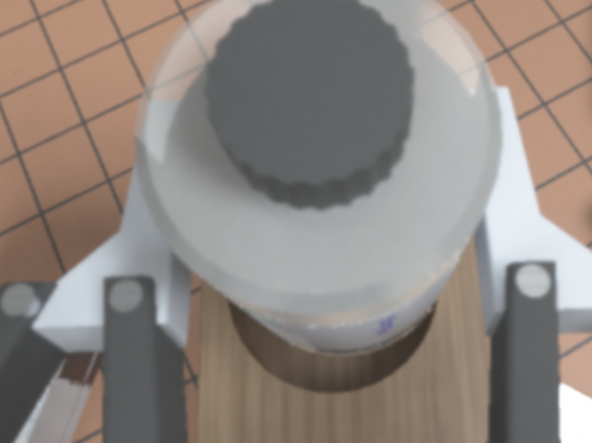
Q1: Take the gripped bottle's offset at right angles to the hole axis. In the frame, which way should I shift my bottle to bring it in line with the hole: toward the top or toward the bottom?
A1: bottom
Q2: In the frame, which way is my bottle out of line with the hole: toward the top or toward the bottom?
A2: top
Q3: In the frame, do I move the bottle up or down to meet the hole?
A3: down
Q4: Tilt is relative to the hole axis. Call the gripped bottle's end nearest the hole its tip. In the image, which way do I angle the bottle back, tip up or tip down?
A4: Tip down
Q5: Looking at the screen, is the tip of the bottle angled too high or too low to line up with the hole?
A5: Too high
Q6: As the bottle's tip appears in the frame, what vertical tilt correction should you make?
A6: Tip tilted down
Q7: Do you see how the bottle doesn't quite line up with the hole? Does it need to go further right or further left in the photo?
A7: It needs to go further left.
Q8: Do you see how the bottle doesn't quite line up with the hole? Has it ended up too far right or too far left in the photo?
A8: It's ended up too far right.
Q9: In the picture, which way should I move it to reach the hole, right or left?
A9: left
